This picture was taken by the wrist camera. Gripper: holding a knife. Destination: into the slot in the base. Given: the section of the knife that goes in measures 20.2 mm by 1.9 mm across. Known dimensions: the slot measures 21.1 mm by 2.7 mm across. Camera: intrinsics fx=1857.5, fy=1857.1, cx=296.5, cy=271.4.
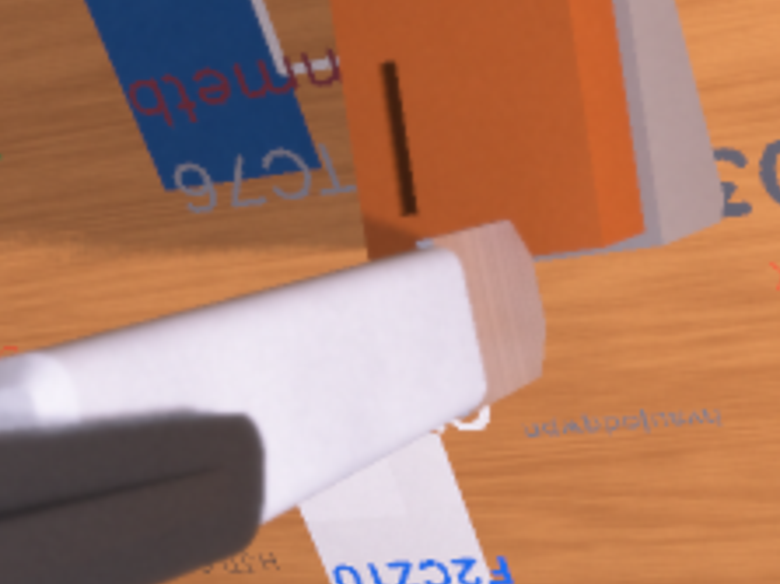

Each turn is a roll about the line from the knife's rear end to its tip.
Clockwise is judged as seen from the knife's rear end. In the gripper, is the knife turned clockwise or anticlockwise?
anticlockwise
